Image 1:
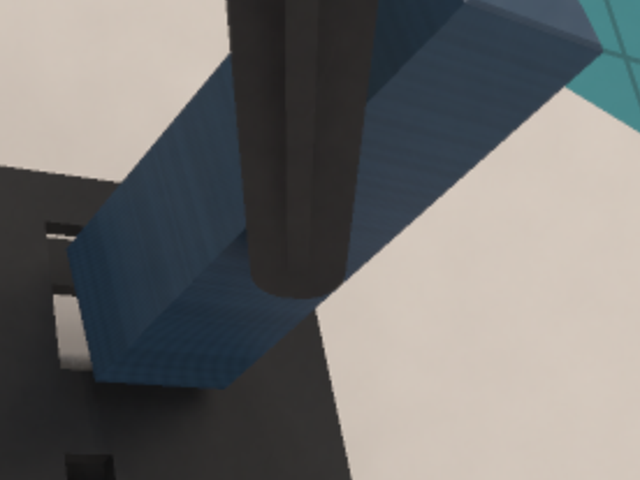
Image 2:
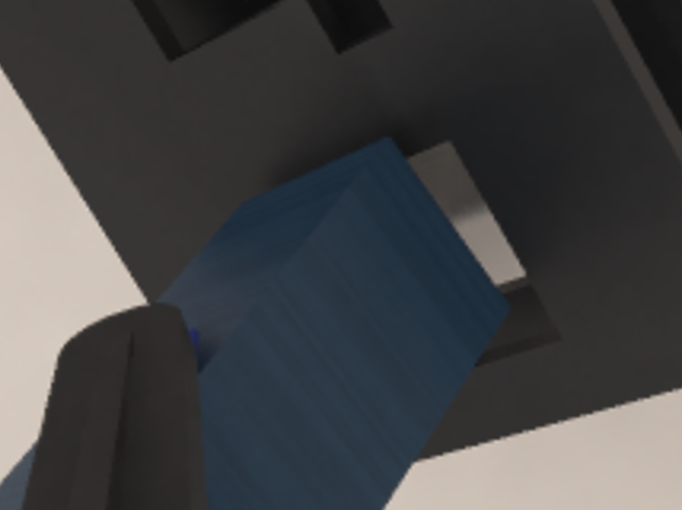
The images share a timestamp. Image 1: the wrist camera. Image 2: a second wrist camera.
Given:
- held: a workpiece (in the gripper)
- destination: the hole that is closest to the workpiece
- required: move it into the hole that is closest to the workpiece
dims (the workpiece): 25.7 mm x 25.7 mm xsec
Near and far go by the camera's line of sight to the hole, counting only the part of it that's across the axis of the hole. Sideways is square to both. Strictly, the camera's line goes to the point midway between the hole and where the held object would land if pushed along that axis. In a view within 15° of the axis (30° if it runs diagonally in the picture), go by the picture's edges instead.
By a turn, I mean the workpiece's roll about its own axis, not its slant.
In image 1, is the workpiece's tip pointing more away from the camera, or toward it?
away

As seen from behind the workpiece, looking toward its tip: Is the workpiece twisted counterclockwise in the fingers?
yes

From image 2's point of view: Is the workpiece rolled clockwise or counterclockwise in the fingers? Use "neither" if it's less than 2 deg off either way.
counterclockwise

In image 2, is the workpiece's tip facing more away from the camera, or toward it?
away

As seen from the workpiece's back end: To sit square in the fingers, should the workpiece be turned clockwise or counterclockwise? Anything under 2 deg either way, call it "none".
clockwise

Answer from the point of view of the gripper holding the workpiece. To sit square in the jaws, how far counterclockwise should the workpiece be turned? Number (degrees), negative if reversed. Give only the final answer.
-15
